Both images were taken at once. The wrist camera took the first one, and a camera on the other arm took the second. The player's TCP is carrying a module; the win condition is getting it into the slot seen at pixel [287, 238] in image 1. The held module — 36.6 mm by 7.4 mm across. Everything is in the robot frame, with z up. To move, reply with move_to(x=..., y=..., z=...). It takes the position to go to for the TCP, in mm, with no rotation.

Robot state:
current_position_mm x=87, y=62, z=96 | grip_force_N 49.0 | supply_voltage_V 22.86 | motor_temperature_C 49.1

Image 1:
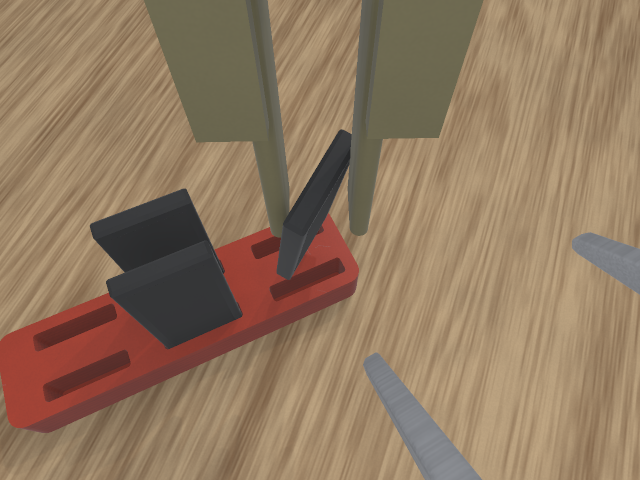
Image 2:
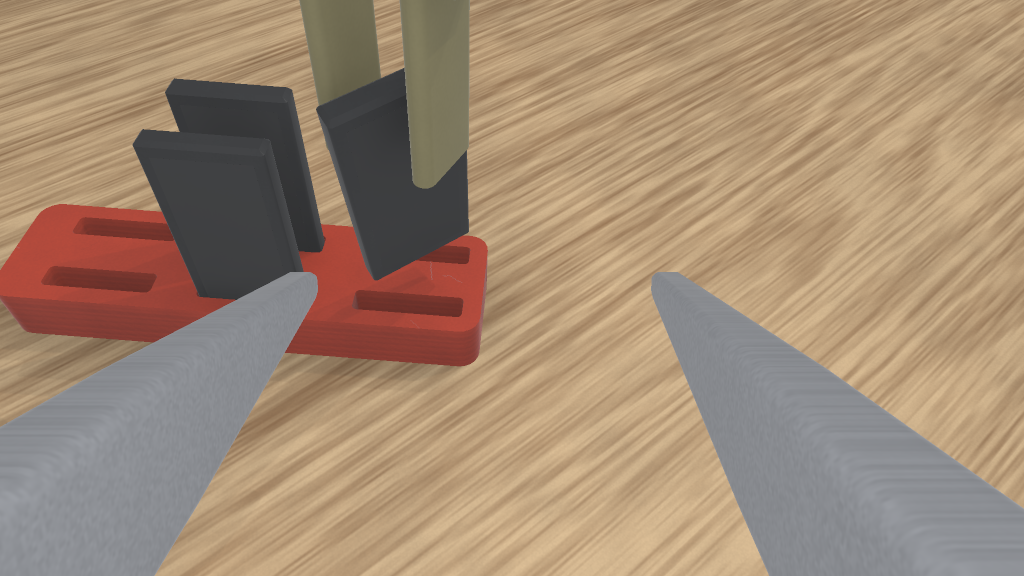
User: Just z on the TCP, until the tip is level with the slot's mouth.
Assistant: move_to(x=87, y=62, z=81)

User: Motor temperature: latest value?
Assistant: 49.1 C

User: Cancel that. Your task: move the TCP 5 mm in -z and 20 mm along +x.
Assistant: move_to(x=107, y=62, z=91)
